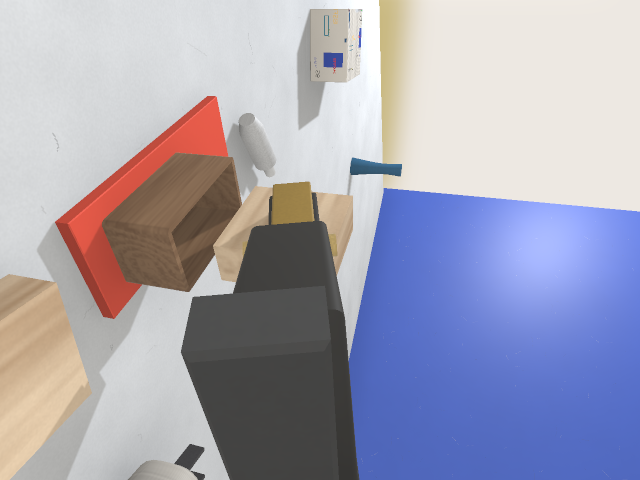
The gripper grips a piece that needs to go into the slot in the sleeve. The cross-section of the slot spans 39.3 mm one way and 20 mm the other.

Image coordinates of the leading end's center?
(239, 230)

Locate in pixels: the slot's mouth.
(211, 220)

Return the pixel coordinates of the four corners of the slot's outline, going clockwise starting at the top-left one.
(231, 161), (241, 211), (188, 287), (171, 232)

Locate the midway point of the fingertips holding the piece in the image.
(296, 227)

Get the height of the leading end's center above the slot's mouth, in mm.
7.5

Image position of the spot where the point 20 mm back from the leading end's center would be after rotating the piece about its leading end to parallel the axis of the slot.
(299, 238)

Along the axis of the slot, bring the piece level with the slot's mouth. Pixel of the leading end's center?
(217, 227)

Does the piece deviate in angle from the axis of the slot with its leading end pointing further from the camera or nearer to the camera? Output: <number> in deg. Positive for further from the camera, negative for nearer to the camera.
0

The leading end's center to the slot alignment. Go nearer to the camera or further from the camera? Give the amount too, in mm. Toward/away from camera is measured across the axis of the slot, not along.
4.7 mm nearer

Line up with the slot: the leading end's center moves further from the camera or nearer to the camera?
Nearer

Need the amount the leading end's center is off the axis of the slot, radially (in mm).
5.1
